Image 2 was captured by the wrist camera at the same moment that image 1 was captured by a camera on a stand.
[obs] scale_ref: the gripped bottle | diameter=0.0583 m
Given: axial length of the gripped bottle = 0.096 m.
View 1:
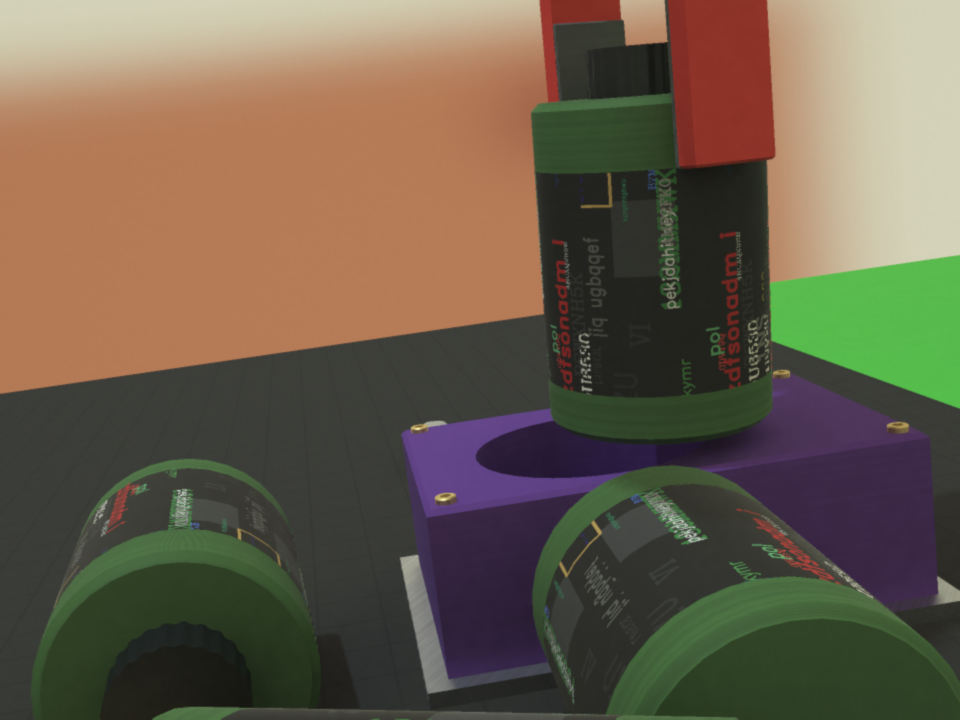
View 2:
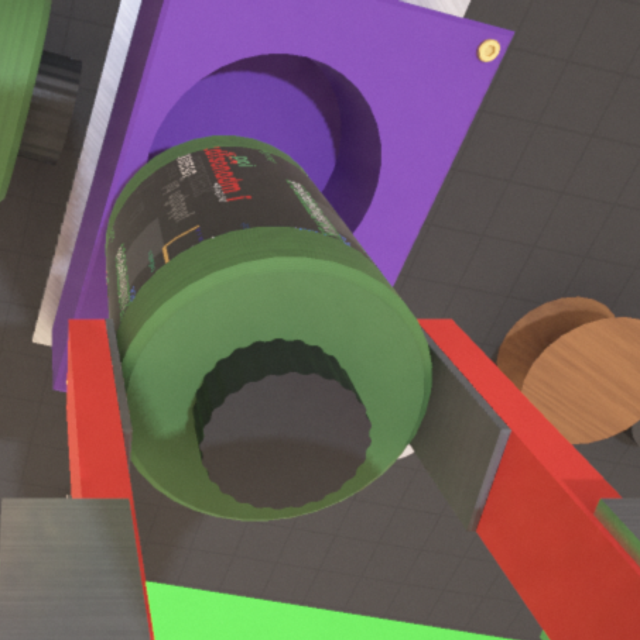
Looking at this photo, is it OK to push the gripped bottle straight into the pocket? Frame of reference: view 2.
No. Swing the gripped bottle's rear end 3° to the right, pivoting on its leading end. Move the gripped bottle 13.0 mm to the right and 15.3 mm toward the top of the picture. Then slide it straight in.
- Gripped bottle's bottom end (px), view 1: (660, 414)
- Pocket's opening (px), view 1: (590, 443)
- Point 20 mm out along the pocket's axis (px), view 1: (582, 371)
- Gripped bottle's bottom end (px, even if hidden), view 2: (212, 241)
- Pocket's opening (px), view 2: (261, 177)
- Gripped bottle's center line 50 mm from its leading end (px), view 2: (242, 325)
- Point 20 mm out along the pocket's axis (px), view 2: (280, 200)
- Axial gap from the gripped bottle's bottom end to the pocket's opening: 7.3 mm
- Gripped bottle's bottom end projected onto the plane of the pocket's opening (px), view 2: (208, 232)
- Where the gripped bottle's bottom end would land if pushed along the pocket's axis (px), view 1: (662, 440)
